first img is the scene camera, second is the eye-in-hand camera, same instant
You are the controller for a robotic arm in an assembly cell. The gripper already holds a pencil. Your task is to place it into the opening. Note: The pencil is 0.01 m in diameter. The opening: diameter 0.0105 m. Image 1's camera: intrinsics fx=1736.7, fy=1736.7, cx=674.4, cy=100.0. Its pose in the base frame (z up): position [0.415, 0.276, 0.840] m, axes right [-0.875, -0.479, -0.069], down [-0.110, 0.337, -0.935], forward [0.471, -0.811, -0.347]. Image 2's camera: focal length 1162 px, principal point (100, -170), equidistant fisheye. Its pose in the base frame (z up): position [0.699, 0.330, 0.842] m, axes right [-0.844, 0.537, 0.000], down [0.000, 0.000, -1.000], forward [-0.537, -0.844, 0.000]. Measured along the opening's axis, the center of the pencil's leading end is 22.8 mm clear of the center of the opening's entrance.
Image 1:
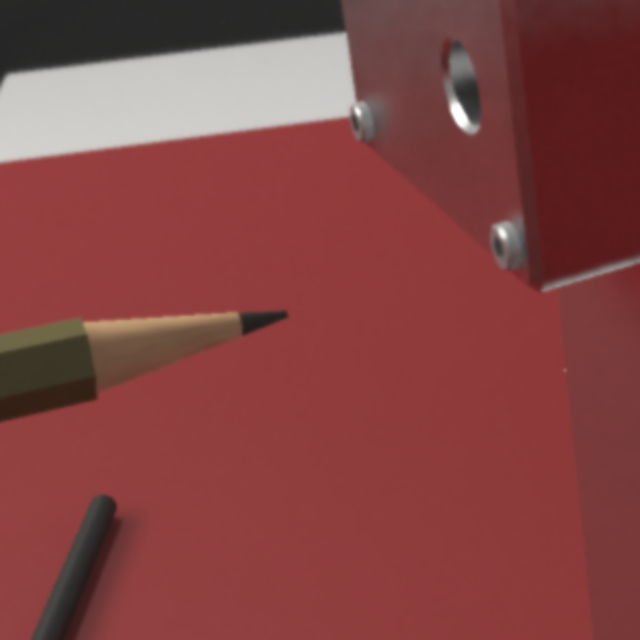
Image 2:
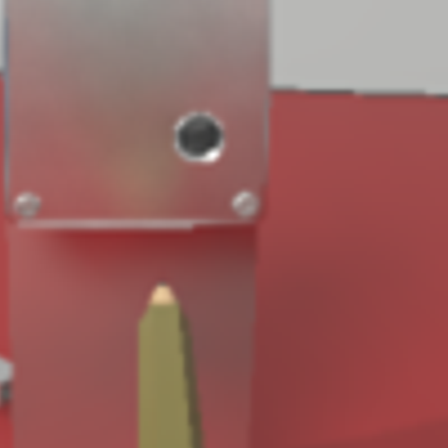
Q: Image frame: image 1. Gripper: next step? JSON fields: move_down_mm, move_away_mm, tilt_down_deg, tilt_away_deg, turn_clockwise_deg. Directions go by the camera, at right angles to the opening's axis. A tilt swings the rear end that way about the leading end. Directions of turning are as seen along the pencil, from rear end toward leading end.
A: {"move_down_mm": -21.7, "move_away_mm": -19.8, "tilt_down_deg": 3, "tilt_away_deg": 0, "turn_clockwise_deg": 0}
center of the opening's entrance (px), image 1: (460, 85)
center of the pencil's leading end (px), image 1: (286, 313)
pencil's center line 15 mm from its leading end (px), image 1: (164, 341)
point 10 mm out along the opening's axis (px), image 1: (381, 103)
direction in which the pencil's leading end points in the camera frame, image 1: [0.89, -0.17, 0.42]
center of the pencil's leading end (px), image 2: (162, 283)
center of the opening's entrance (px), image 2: (199, 137)
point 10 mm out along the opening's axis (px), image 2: (203, 148)
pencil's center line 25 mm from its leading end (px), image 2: (164, 324)
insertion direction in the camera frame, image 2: [0.00, 0.00, 1.00]
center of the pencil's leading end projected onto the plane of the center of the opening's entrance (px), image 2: (157, 248)
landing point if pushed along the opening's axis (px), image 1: (456, 265)

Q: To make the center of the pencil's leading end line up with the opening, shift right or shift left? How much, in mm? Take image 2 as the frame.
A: 15 mm right

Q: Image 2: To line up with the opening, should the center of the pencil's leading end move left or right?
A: right
